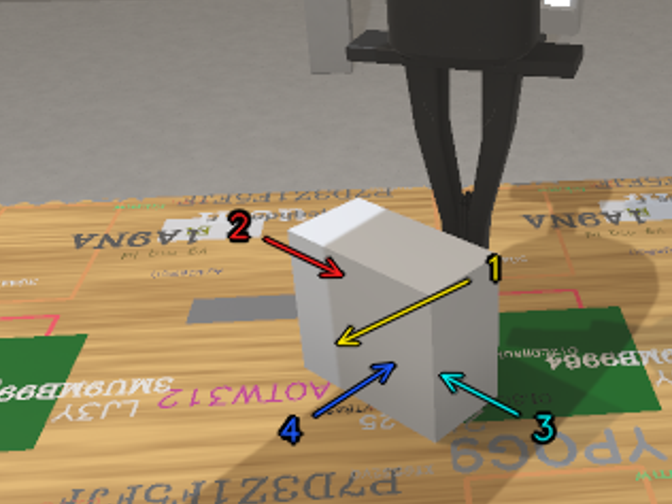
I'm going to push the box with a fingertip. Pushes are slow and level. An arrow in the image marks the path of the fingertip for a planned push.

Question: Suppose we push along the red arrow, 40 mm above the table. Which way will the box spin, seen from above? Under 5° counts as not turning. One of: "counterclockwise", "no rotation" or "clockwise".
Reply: no rotation
